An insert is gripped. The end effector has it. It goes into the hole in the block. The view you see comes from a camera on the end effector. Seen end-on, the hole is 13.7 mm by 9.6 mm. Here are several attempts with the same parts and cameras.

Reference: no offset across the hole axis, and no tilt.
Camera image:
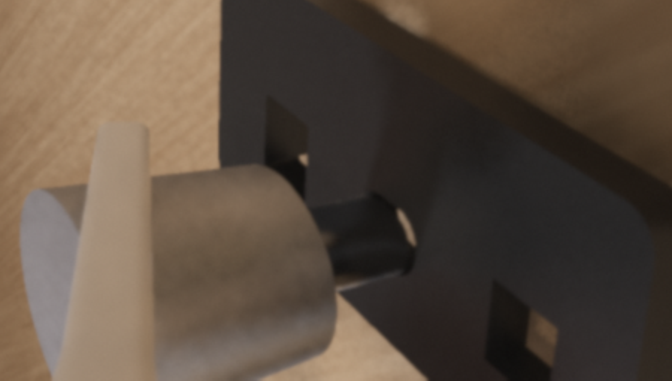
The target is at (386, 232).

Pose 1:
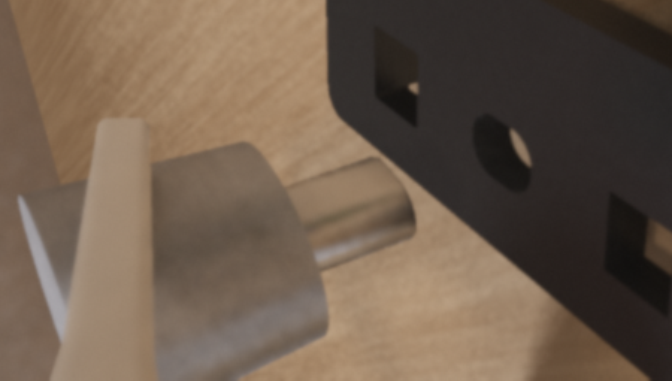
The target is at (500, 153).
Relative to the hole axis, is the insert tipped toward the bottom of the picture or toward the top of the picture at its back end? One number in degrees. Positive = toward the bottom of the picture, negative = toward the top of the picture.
4
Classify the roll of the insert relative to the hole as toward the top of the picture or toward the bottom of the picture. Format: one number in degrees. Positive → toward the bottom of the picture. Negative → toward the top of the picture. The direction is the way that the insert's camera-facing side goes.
5
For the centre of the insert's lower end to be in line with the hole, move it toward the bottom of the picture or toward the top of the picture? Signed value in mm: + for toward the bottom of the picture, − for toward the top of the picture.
-1.6
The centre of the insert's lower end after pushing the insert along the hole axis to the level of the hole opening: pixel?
(526, 158)
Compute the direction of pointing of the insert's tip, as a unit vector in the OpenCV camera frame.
[0.93, -0.30, 0.20]

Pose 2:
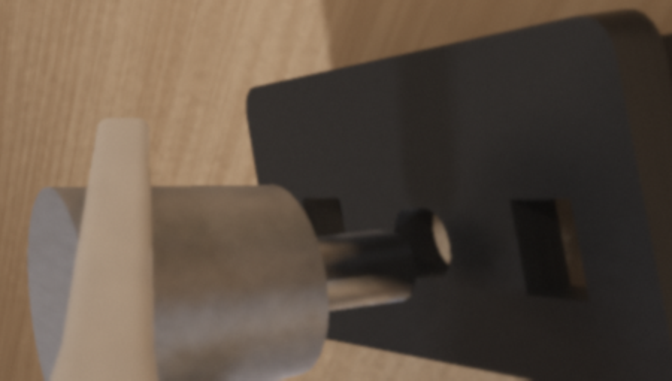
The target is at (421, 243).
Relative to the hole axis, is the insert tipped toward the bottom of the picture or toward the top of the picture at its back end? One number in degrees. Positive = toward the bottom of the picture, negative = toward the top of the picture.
-4
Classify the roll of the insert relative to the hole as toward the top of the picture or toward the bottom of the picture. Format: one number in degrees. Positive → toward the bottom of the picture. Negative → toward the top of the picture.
3
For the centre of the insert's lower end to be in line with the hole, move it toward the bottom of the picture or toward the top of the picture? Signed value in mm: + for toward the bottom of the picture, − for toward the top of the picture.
-1.9
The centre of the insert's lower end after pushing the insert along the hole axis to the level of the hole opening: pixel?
(430, 256)
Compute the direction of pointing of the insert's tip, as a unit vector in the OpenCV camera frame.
[0.95, -0.06, 0.30]

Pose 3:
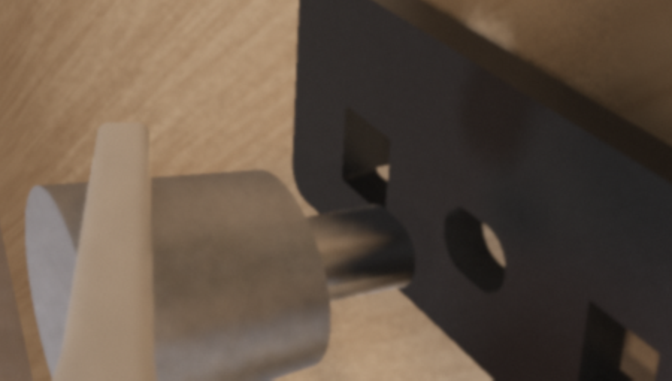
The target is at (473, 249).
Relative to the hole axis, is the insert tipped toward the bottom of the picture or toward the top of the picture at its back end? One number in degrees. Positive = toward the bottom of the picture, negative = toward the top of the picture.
-2
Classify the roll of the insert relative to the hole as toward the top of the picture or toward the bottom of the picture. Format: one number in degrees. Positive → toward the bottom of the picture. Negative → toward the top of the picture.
0
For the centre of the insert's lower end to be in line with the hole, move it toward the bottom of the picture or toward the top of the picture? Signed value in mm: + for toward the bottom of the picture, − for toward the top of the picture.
3.1
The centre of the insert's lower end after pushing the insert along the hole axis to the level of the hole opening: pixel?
(455, 229)
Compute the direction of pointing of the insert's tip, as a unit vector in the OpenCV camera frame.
[0.94, -0.12, 0.31]

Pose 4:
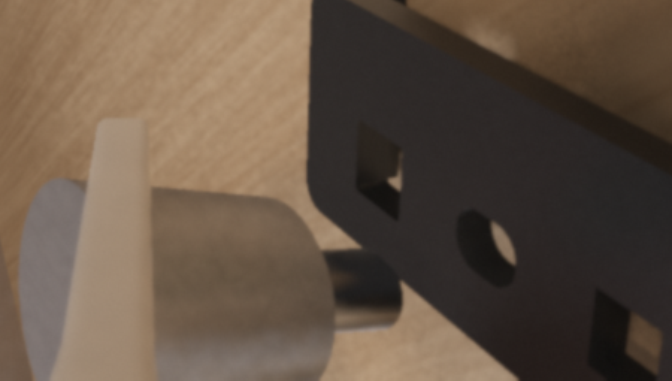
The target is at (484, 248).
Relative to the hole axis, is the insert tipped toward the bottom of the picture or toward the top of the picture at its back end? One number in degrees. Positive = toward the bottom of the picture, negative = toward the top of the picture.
-9
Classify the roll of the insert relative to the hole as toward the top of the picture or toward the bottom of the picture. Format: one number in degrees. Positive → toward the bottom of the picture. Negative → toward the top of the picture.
2
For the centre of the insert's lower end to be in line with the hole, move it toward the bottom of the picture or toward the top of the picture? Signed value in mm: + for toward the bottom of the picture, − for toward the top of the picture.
-1.6
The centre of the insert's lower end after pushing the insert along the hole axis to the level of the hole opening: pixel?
(489, 258)
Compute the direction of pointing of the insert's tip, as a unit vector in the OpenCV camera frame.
[0.90, 0.05, 0.44]

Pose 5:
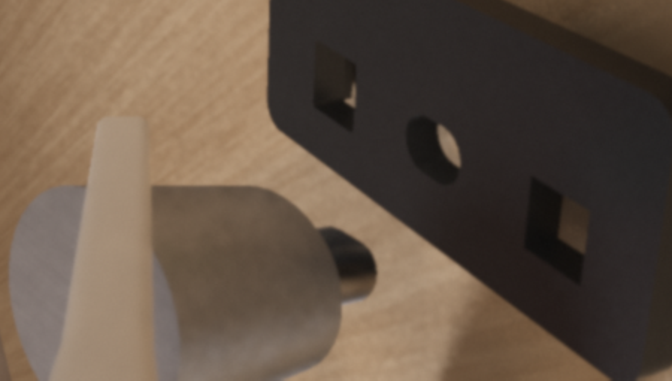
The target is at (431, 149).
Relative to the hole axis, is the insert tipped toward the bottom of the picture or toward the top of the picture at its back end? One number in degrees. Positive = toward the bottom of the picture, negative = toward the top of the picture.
-4
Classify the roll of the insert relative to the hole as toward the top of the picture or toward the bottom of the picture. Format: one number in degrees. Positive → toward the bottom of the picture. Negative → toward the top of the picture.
1
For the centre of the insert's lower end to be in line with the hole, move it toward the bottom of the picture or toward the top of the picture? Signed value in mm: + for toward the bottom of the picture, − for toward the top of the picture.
-12.9
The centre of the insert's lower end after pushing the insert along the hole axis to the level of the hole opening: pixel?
(476, 226)
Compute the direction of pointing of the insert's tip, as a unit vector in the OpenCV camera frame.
[0.77, -0.01, 0.64]

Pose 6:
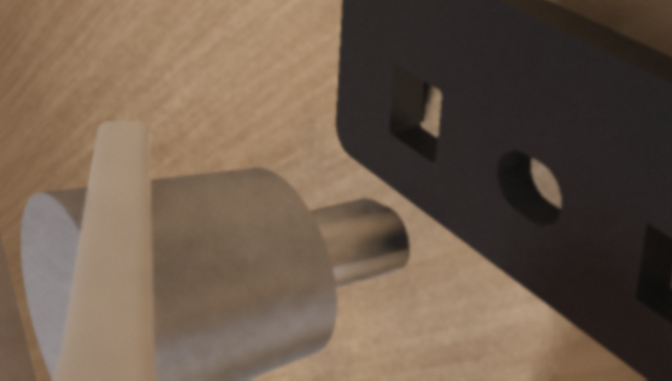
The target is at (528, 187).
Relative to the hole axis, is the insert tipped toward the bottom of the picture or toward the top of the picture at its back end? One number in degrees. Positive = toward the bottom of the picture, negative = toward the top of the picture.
-1
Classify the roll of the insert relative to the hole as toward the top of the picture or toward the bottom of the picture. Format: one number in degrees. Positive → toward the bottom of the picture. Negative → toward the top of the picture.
-11
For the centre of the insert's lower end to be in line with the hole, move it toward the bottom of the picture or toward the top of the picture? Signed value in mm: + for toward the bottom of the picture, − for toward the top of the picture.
-1.1
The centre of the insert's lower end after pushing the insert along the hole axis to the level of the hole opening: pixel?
(542, 191)
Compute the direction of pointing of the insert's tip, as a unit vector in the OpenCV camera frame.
[0.91, -0.15, 0.38]

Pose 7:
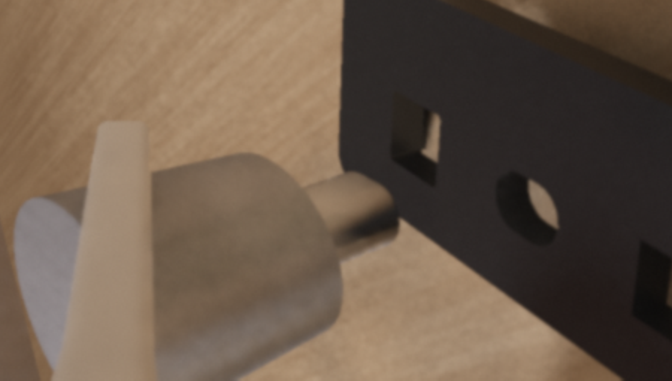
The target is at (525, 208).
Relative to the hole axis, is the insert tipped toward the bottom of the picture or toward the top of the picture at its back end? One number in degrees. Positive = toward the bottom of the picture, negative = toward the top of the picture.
5
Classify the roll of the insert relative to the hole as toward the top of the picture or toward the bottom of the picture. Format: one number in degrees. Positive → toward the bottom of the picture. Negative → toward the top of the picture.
-2
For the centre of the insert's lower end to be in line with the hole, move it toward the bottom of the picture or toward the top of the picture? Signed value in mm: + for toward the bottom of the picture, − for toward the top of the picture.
5.6
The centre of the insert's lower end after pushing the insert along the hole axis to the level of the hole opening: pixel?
(530, 167)
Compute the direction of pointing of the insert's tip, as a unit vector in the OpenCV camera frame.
[0.86, -0.23, 0.46]
